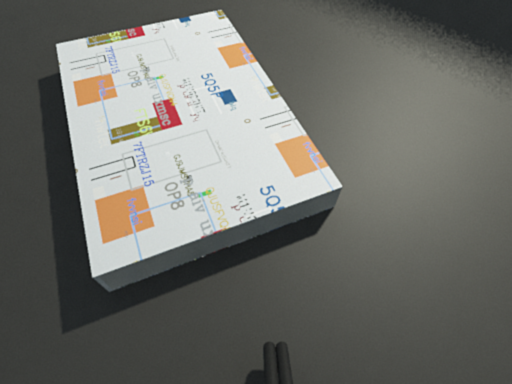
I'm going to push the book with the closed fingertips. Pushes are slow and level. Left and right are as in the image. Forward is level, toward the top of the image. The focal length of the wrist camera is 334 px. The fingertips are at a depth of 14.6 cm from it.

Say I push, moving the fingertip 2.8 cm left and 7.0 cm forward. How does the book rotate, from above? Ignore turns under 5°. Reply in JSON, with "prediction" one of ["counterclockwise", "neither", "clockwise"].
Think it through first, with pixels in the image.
The push goes from (275, 348) to (219, 210).
In the image, it goes mostly up.
The center of mass is at (179, 116).
The push's line passes through the center of mass.
Pushing up, through the center of mass, slides it with almost no turn.
Answer: {"prediction": "neither"}
